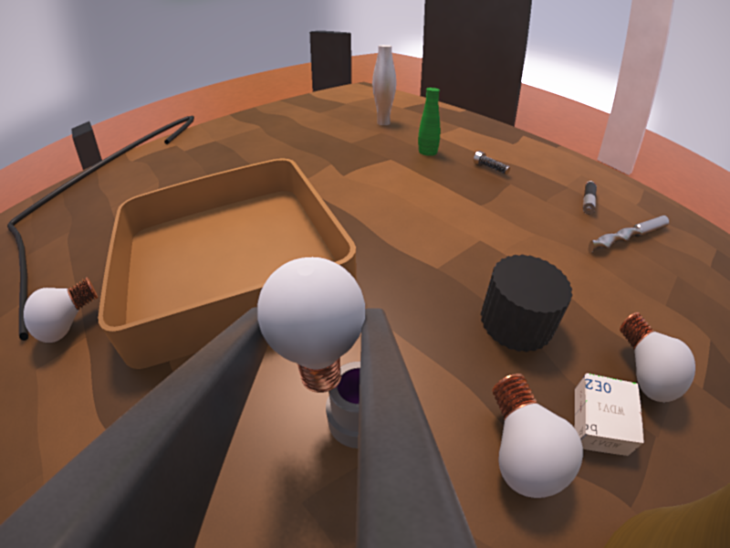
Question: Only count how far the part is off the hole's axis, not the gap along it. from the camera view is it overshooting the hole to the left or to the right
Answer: to the left
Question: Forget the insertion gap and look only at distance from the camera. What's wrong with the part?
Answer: Too far from the camera.
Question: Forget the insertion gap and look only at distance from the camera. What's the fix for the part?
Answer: Move it toward the camera.
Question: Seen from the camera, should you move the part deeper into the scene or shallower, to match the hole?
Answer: Shallower
